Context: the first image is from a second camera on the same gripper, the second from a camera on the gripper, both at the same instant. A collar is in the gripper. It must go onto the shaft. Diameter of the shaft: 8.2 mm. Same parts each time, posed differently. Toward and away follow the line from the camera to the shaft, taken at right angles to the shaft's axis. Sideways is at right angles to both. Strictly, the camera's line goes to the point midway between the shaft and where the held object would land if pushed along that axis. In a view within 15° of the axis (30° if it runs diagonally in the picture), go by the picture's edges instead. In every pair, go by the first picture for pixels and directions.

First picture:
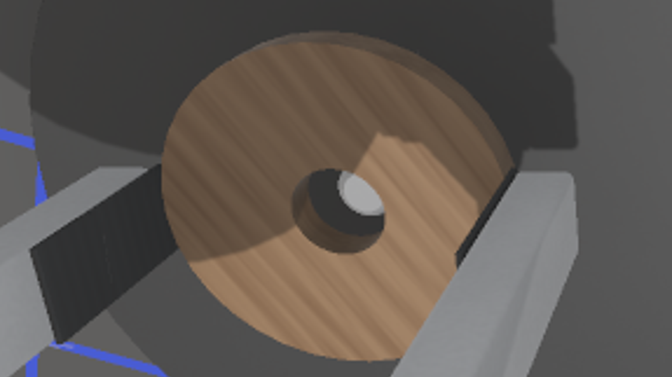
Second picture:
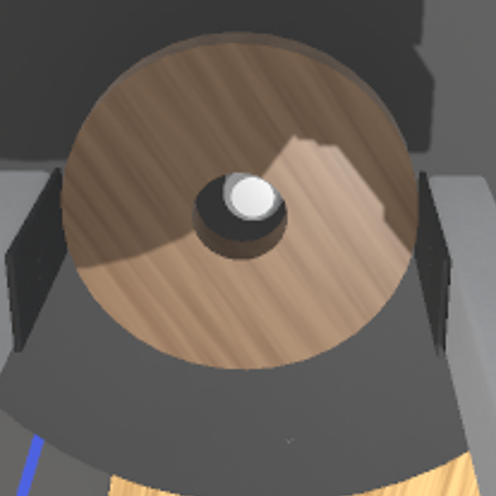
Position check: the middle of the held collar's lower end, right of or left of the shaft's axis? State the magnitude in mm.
left, 1 mm
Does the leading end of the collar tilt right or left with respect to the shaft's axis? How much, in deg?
0°
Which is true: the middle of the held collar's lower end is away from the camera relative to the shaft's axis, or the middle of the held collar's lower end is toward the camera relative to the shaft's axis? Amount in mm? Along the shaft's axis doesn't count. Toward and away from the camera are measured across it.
away, 1 mm
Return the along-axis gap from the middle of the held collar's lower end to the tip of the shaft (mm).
0 mm

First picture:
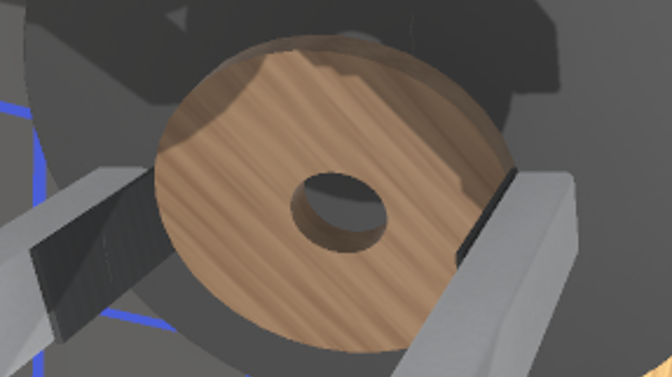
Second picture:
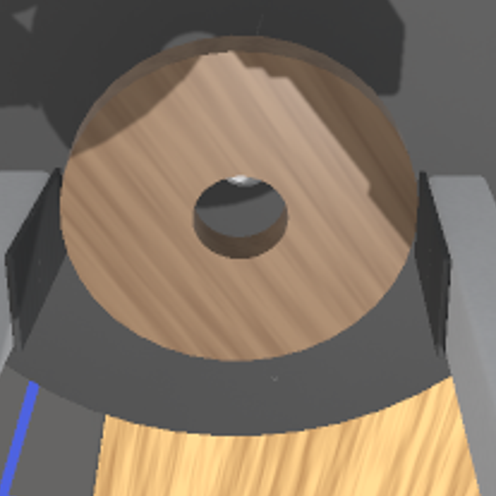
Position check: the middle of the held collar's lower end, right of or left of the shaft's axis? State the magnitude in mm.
left, 1 mm
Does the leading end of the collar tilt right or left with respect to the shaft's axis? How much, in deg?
0°
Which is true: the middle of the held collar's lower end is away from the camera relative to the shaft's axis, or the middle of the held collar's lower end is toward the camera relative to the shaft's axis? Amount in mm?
away, 1 mm
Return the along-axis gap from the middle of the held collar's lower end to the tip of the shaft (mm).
9 mm
